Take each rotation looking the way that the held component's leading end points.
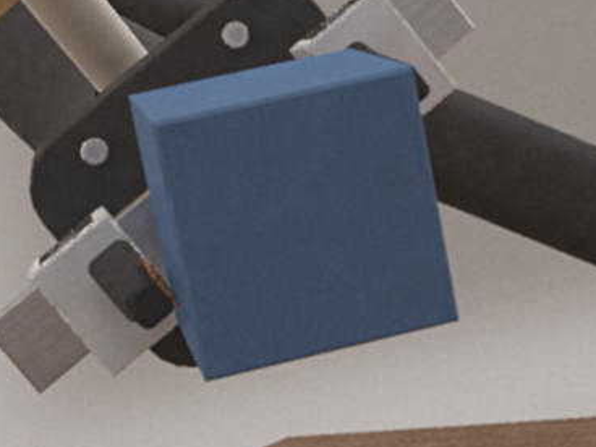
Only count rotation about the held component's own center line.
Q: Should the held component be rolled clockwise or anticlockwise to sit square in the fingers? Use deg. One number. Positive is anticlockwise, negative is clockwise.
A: -27

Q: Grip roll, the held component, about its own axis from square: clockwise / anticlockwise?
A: Anticlockwise
